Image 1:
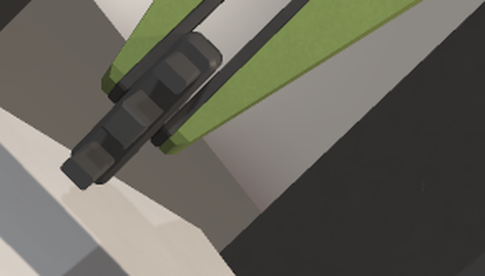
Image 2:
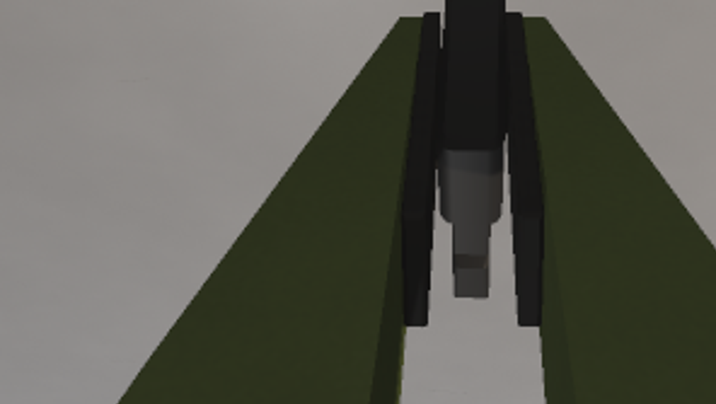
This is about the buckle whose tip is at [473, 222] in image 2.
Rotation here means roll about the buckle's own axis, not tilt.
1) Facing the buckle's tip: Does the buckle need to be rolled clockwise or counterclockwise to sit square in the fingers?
Clockwise

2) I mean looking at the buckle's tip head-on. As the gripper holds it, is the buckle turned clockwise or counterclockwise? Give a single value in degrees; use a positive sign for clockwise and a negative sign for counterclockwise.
-2

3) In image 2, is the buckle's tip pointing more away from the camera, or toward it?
Away
